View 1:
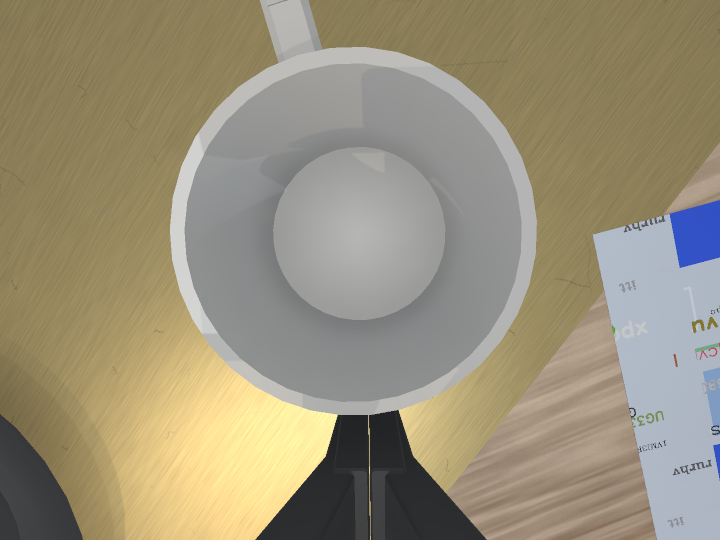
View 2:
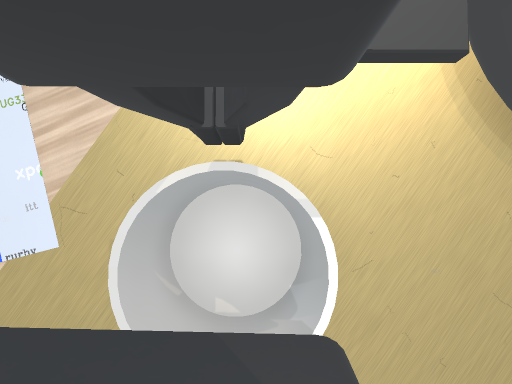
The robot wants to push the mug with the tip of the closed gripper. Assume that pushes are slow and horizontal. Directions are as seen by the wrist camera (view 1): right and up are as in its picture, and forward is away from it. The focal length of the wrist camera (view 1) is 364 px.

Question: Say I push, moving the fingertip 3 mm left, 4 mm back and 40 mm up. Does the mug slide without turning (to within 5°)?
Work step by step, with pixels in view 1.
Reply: The push goes from (369, 433) to (359, 320).
In view 1, it goes mostly up.
The center of mass is at (352, 222).
The push's line passes through the center of mass.
Pushing up, through the center of mass, slides it with almost no turn.
Answer: Yes
